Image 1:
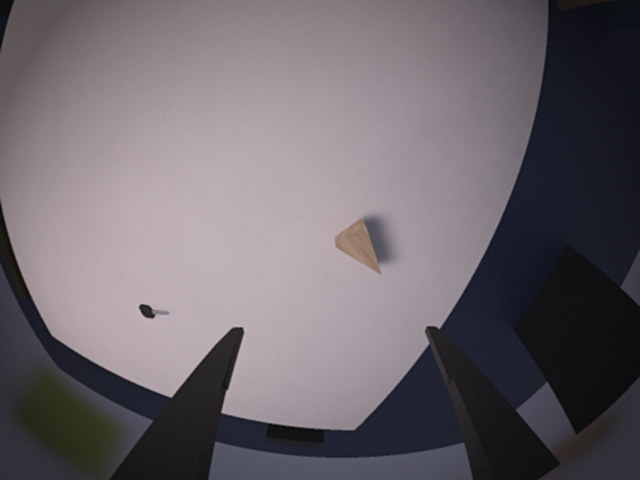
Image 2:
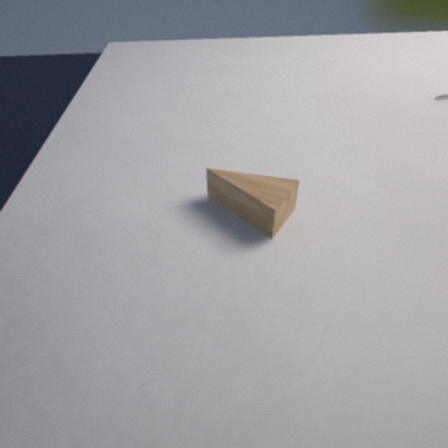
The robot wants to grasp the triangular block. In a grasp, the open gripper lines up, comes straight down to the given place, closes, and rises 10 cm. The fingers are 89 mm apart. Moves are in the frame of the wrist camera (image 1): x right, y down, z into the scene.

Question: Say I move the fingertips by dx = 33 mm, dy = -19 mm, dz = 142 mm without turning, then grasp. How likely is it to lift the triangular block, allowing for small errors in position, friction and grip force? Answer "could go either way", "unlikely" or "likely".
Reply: likely

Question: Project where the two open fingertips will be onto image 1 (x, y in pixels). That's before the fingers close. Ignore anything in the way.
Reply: (316, 263) and (400, 264)

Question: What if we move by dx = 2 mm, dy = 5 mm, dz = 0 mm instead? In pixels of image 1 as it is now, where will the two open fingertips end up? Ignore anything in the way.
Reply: (249, 339) and (428, 337)

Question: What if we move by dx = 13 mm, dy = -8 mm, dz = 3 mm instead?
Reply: (270, 313) and (445, 310)

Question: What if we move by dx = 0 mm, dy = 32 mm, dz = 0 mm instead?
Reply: (249, 384) and (418, 381)

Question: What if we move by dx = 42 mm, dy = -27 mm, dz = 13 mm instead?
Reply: (332, 271) and (482, 269)
